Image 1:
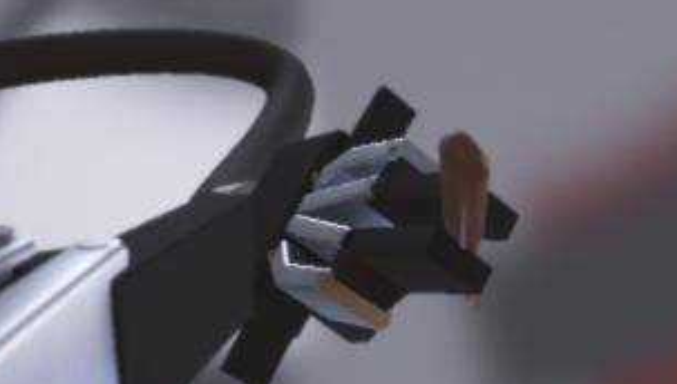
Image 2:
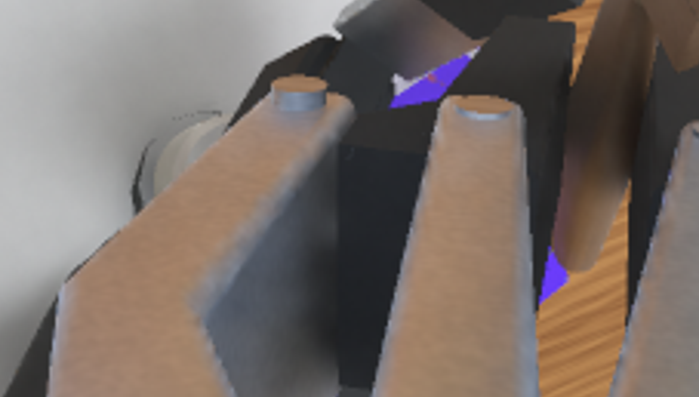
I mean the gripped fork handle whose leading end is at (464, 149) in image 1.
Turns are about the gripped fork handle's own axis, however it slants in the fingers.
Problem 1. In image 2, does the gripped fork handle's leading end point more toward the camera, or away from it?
Away

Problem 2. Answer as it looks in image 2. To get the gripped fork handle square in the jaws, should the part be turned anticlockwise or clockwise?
Clockwise
